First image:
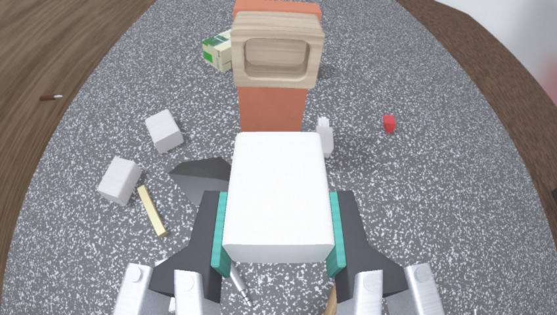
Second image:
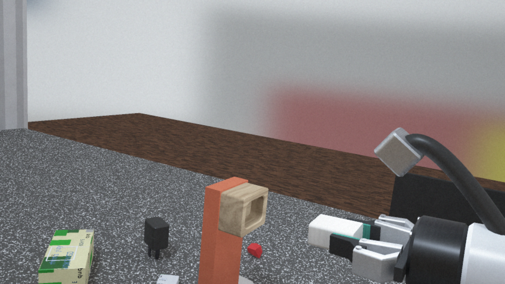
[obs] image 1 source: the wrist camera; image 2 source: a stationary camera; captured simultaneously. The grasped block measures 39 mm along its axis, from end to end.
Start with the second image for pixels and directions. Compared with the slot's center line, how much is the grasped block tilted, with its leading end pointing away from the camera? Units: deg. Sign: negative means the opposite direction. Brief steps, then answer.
If it were straight, the grasped block would be seen about 73° from end-on
It's seen about 70° from end-on
Its tail end leans 73 - 70 = 3° nearer to the camera, so its leading end points further from the camera
So: 3
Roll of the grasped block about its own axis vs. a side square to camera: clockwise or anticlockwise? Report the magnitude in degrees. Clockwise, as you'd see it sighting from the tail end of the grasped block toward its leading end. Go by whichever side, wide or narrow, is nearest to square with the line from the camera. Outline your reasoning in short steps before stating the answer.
Across its leading end, its midline runs from (314, 239) to (315, 218)
Square to the camera, that would run from (312, 239) to (317, 217)
So it's rolled about 25° anticlockwise
So: 25° anticlockwise
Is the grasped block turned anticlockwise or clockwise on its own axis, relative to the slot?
anticlockwise
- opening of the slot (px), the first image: (276, 60)
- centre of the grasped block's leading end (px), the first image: (278, 150)
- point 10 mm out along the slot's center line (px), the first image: (276, 70)
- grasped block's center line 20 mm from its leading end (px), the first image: (278, 197)
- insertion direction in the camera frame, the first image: [-0.02, -0.82, 0.57]
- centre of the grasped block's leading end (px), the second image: (314, 228)
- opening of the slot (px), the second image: (255, 212)
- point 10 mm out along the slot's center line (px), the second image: (264, 214)
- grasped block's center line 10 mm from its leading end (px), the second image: (325, 231)
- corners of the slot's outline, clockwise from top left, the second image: (247, 204), (265, 195), (262, 219), (244, 229)
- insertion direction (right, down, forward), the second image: [-0.86, -0.18, 0.47]
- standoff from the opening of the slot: 62.2 mm
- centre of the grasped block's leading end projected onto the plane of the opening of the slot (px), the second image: (255, 211)
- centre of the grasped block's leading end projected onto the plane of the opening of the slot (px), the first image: (276, 59)
